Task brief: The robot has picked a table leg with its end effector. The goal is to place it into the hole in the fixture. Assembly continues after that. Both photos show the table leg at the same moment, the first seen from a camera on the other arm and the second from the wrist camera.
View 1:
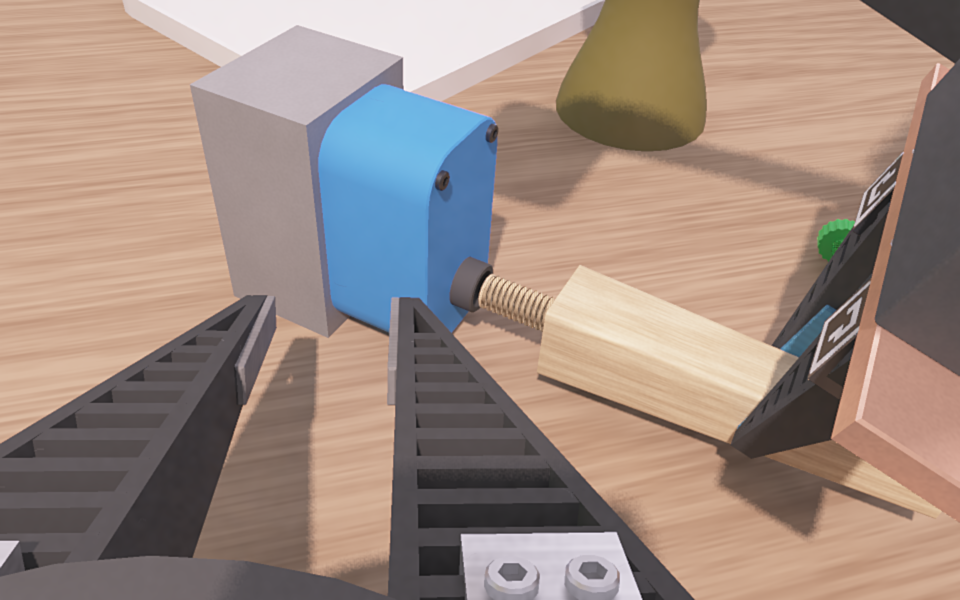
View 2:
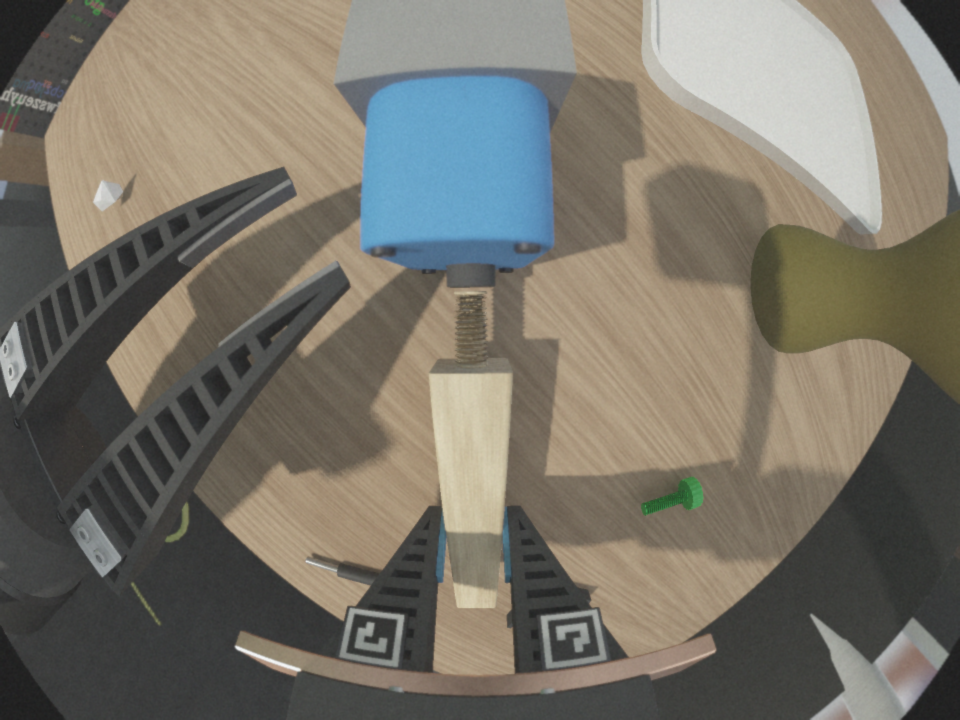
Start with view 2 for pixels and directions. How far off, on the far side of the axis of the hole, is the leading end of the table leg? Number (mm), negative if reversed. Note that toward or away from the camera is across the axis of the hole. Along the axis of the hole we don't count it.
0
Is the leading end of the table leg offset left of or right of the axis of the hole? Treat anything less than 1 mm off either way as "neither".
neither
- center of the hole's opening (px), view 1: (482, 288)
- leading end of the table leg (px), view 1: (486, 290)
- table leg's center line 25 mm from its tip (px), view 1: (571, 324)
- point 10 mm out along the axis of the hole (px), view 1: (515, 302)
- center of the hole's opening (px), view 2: (470, 287)
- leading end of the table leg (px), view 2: (470, 291)
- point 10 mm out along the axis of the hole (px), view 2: (471, 322)
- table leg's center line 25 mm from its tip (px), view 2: (471, 377)
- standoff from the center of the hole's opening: 1 mm
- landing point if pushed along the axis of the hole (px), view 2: (470, 287)
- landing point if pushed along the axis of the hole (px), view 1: (482, 288)
